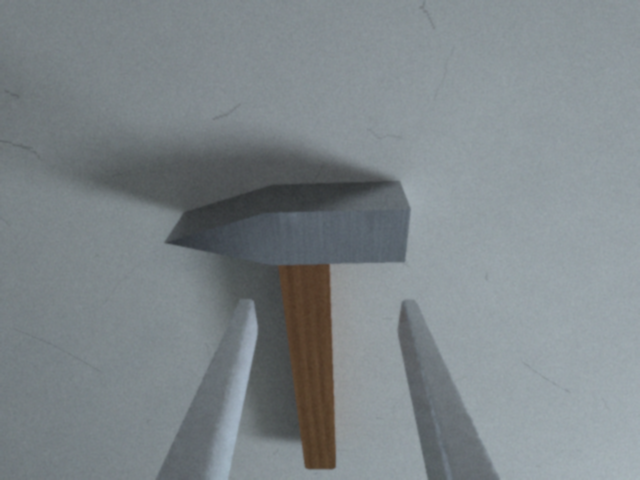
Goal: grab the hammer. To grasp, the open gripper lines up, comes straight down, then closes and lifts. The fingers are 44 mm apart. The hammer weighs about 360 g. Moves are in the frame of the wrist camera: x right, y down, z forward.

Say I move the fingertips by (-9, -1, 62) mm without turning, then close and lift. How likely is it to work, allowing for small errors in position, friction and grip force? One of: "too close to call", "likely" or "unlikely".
likely

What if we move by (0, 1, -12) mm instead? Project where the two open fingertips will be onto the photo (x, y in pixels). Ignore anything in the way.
(248, 326) and (408, 327)

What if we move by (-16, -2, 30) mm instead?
(227, 294) and (340, 294)
